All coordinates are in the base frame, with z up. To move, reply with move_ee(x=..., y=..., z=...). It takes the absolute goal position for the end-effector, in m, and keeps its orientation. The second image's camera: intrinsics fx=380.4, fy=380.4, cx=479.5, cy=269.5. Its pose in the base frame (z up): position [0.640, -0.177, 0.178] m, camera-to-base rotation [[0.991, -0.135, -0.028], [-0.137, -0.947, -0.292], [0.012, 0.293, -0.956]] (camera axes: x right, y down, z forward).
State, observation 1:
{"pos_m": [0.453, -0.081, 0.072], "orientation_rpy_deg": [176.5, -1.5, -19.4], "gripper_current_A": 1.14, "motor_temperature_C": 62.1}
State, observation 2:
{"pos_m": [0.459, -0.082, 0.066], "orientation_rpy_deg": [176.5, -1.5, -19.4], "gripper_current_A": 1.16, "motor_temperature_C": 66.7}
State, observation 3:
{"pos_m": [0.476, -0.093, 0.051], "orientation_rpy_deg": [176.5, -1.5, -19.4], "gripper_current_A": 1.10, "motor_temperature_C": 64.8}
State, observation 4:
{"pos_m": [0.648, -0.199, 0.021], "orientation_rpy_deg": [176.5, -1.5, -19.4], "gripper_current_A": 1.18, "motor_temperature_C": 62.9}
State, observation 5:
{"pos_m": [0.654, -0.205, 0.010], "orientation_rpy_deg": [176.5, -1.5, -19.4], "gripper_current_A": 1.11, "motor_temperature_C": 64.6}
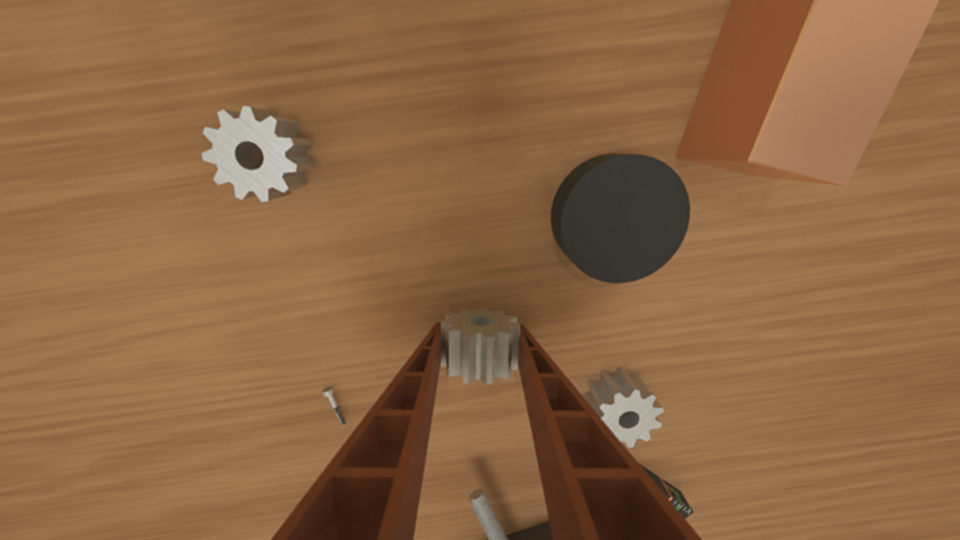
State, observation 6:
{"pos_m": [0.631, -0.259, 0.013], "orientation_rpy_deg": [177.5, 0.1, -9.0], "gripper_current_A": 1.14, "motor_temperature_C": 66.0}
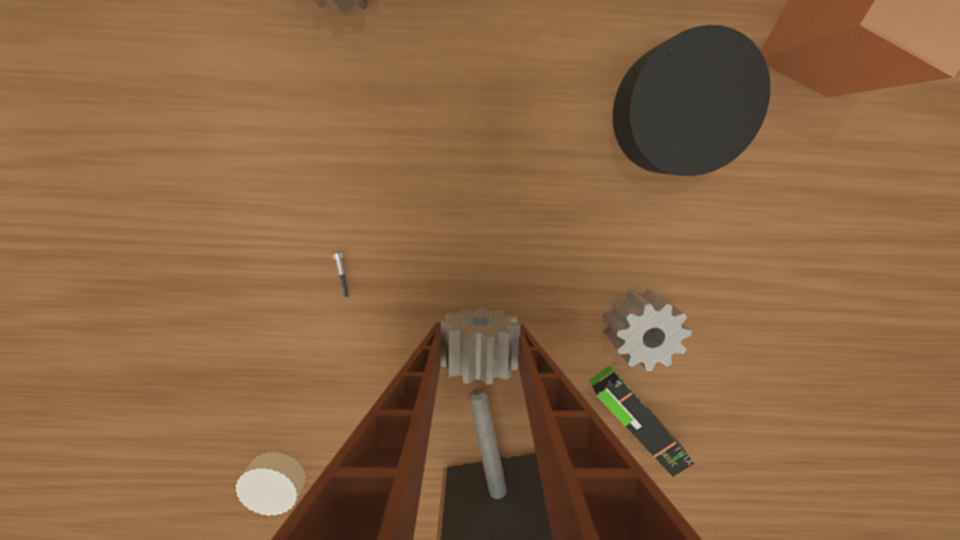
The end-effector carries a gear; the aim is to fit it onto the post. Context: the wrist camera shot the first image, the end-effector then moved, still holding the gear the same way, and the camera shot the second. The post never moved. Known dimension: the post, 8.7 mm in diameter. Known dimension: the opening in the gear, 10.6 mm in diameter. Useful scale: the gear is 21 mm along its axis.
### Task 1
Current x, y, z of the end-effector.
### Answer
[0.631, -0.259, 0.013]
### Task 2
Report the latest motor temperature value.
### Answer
66.0 C
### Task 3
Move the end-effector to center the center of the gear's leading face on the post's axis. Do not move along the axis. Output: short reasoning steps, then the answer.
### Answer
Now at [0.631, -0.259, 0.013]
Move by [-0.004, 0.000, -0.001]
x: 0.631 - 0.004 = 0.627
y: -0.259 + 0.000 = -0.259
z: 0.013 - 0.001 = 0.012
=> move_ee(x=0.627, y=-0.259, z=0.012)
